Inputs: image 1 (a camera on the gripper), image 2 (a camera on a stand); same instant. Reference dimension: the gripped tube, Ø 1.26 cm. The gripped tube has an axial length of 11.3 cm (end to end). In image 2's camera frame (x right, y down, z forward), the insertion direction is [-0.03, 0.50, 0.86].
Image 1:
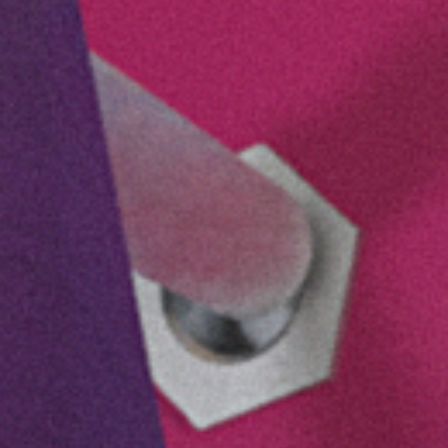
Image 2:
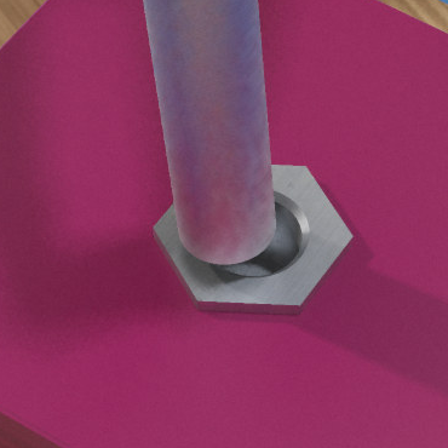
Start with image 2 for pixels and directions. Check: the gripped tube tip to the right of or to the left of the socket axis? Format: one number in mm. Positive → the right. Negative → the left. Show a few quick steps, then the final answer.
Leading end at (227, 226), socket at (253, 231)
Gap along the axis ≈ 2.9 mm
Pushed straight in, it lands at (227, 240)
Its miss has a component of 25.7 px to the left
Scale that way ≈ 7.73 px/mm
Offset = 25.7 / 7.73 = 3.3 mm
Final answer: -3.3

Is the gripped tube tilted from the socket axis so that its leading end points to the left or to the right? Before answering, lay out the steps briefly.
Leading end at (227, 226)
30 mm back along its center line: (207, 54)
If it were straight, that would be at (225, 64)
The difference has a component of 18.2 px to the left
At about 8.82 px/mm, that's 18.2 / 8.82 = 2.1 mm
Its tail end leans asin(2.1 / 30) = 4° that way, so its leading end points to the right
Final answer: Right

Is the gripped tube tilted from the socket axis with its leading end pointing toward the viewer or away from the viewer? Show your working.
If it were straight, the gripped tube would be seen about 37° from end-on
It's seen about 41° from end-on
Its tail end leans 41 - 37 = 4° away from the viewer, so its leading end points toward the viewer
Final answer: Toward

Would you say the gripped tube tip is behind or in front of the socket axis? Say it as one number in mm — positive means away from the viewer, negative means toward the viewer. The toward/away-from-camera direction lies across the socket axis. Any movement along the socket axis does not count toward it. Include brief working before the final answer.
Image 2: leading end at (227, 226), socket at (253, 231)
Image 1: leading end at (246, 247), socket at (231, 282)
Let g be the gap along the axis, d the offset away from image 2's camera, and s the offset to the right in image 2
s ≈ -3.3 mm
In image 2 it looks 0.7 mm out along the axis: 0.6 g + 0.8 d + 0.01 s = 0.7
In image 1 it looks 0.0 mm out along the axis: 0.42 g - 0.66 d + 0.62 s = 0.0
Solving: g = 2.9 mm, d = -1.3 mm
Final answer: -1.3
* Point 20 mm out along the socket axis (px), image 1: (141, 239)
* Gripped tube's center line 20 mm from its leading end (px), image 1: (175, 205)
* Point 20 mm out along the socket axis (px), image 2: (253, 130)
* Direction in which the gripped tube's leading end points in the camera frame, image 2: [0.04, 0.55, 0.83]
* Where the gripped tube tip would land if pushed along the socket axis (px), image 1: (258, 253)
